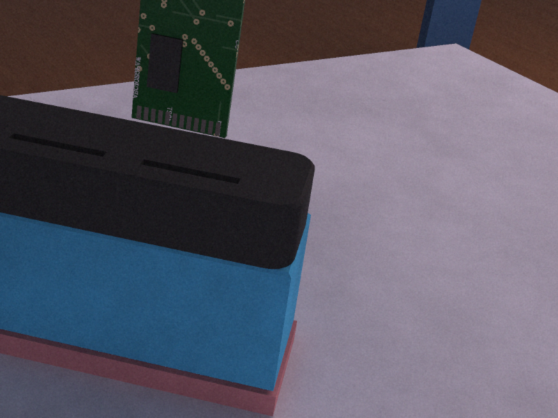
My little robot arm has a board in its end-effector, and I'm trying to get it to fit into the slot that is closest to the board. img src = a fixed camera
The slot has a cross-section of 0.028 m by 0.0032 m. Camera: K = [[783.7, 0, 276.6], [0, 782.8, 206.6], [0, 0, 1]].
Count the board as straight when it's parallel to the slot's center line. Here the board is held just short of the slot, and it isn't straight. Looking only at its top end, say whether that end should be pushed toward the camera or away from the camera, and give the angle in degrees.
Toward the camera, 5°
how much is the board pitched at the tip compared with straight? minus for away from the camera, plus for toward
+5°
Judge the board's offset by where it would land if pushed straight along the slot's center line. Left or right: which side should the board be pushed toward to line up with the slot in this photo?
right
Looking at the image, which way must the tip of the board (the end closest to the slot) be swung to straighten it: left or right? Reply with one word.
right
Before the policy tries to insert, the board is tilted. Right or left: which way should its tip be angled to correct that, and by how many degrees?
Right, 2 degrees
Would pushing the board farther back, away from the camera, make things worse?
Yes
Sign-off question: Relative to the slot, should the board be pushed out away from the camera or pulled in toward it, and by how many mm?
In toward the camera, 1.3 mm
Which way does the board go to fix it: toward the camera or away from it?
Toward the camera, 1.3 mm.
